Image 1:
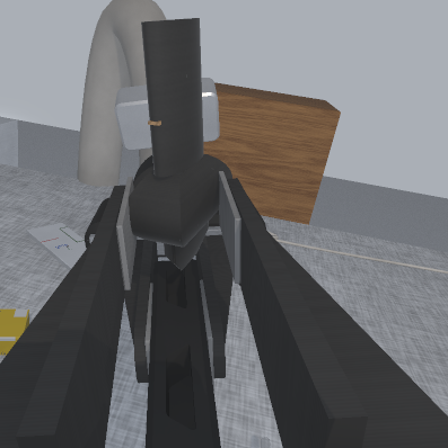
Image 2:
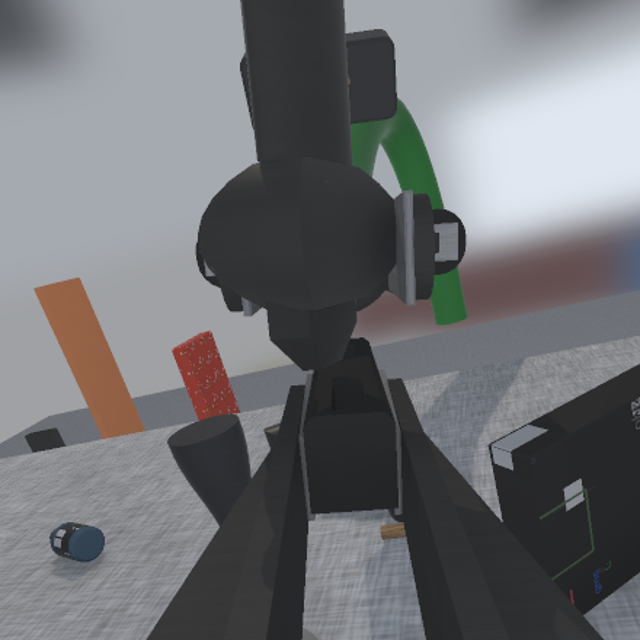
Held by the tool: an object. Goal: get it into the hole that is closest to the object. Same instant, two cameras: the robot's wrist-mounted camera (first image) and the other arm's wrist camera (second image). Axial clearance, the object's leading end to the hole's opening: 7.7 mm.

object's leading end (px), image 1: (186, 260)
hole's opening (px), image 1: (175, 284)
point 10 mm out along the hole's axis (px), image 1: (174, 262)
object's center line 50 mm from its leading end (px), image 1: (178, 135)
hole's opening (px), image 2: (347, 391)
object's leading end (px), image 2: (325, 364)
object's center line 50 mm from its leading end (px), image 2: (305, 111)
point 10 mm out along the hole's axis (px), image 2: (345, 348)
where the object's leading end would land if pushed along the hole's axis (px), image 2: (327, 397)
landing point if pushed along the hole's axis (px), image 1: (186, 277)

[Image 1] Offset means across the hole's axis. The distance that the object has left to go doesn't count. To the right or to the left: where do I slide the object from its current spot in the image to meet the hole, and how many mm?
To the left, 4.6 mm

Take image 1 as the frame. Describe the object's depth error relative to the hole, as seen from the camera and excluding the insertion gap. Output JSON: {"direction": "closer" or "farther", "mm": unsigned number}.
{"direction": "farther", "mm": 4.5}

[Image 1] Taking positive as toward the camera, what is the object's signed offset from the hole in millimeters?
-4.5 mm

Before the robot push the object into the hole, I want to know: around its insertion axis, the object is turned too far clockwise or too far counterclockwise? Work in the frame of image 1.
Too far clockwise

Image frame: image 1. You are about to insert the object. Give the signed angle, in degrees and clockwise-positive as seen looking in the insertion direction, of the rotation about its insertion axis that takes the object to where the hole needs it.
-28°

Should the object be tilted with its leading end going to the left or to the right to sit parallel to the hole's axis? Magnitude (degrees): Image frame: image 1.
0°

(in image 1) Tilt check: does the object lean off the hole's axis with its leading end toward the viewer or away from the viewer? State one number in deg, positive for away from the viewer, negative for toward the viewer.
0
